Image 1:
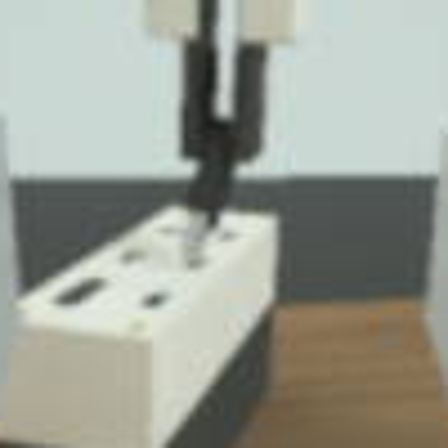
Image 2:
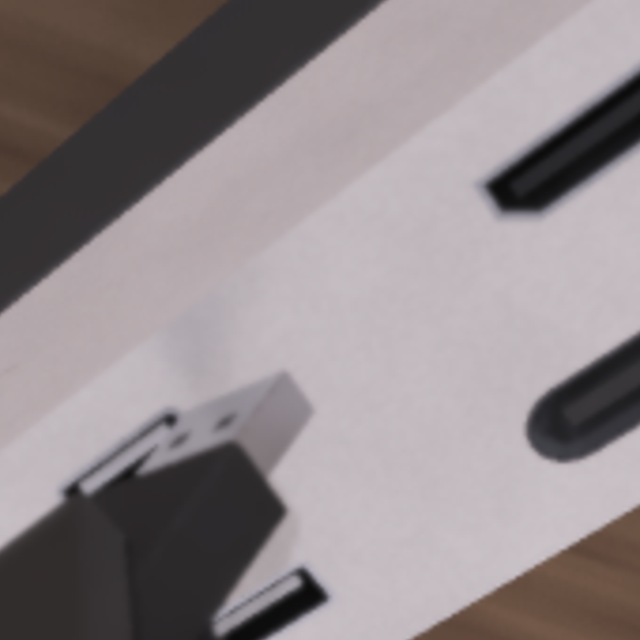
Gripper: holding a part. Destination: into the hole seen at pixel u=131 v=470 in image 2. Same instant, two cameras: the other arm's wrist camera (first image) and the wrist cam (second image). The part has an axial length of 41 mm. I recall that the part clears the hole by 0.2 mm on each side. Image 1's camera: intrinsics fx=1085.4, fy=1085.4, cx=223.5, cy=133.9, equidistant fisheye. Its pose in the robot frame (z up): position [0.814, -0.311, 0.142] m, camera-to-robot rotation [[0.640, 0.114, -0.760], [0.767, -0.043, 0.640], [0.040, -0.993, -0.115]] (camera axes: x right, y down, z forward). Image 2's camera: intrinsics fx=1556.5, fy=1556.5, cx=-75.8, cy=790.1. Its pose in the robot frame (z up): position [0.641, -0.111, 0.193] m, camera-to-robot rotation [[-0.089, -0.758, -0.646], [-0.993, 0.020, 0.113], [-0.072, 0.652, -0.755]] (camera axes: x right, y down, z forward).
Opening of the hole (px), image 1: (196, 263)
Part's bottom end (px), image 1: (188, 257)
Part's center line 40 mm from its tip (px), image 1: (228, 134)
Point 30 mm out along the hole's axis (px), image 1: (200, 163)
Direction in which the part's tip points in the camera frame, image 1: [-0.29, 0.88, -0.39]
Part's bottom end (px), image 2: (248, 410)
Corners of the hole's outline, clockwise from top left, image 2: (59, 491), (171, 410), (204, 449), (93, 527)
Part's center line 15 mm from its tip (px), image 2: (163, 525)
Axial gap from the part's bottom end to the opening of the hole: 4.7 mm
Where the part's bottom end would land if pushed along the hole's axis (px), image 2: (244, 385)
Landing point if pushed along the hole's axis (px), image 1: (187, 273)
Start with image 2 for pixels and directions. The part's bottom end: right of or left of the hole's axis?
Right
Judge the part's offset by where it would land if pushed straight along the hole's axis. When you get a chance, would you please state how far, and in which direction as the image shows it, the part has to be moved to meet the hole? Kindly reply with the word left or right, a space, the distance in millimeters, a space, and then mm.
left 10.5 mm
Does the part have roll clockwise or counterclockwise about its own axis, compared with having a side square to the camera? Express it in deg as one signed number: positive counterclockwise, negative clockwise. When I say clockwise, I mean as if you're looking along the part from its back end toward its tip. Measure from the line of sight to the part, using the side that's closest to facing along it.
-24.1
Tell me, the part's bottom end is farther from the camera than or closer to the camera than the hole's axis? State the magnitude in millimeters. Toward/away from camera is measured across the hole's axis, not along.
Closer, 6.6 mm
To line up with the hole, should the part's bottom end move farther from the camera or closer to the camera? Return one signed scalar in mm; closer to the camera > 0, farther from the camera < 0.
-6.6
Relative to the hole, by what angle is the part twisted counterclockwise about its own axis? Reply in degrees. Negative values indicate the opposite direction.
0.7
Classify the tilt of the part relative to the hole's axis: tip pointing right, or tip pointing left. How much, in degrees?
Right, 31.8 degrees
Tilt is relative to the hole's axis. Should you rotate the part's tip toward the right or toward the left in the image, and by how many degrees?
Toward the left, 31.8°
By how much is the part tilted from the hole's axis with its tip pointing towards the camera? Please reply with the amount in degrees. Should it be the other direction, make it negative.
10.1
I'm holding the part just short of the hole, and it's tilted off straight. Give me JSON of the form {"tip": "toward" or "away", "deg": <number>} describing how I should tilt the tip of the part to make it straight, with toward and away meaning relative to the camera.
{"tip": "away", "deg": 10.1}
